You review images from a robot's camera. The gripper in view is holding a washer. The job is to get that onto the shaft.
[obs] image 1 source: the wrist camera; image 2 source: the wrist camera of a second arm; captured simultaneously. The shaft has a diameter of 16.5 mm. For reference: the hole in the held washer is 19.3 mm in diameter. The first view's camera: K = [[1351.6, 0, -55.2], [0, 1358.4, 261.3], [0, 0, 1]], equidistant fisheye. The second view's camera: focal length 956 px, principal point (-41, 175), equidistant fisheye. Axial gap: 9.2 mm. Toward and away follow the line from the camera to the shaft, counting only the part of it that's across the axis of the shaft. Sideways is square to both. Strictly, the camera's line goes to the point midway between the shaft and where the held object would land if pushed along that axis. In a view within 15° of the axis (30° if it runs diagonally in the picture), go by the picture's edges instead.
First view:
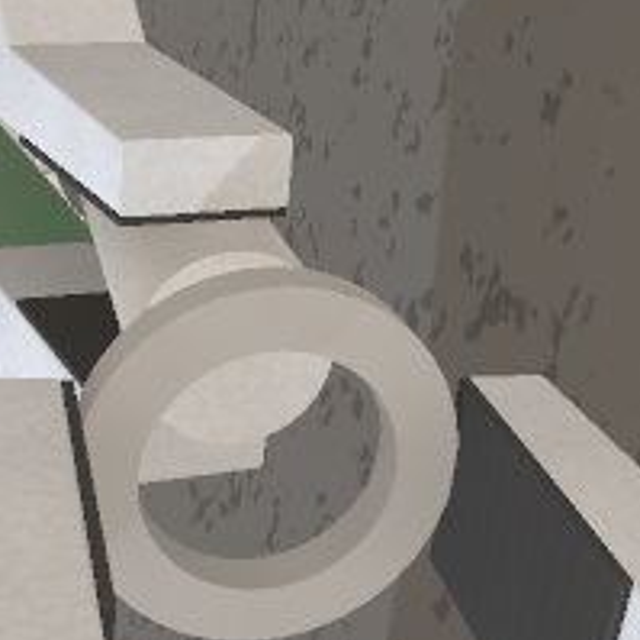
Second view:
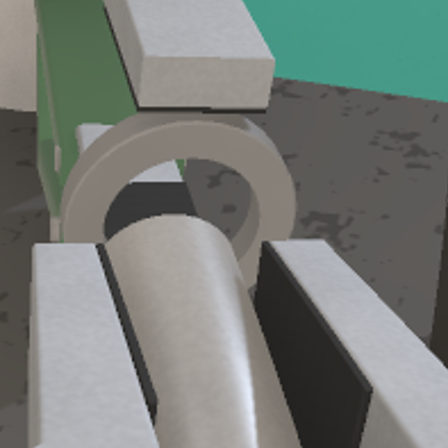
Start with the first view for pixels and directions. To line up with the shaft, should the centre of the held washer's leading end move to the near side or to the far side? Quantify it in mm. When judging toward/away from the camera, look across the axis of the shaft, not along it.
4 mm to the near side

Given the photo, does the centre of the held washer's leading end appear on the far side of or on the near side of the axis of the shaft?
Far side

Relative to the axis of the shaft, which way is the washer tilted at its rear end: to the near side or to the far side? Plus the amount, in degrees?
1 deg to the far side
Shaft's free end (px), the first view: (235, 350)
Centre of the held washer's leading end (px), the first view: (257, 448)
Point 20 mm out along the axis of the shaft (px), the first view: (291, 466)
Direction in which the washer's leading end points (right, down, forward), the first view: [0.00, -0.33, 0.95]
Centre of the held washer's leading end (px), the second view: (182, 226)
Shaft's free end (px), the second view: (163, 274)
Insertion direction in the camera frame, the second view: [0.00, 0.55, -0.83]
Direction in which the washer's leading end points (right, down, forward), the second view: [0.00, 0.54, -0.84]
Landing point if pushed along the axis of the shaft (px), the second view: (197, 276)
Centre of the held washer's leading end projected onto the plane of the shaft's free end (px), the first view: (234, 397)

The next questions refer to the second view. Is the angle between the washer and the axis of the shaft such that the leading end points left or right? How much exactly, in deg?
0 deg

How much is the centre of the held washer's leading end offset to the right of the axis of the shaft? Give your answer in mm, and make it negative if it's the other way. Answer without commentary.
4

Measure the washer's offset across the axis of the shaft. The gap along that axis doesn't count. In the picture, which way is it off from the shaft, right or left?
right
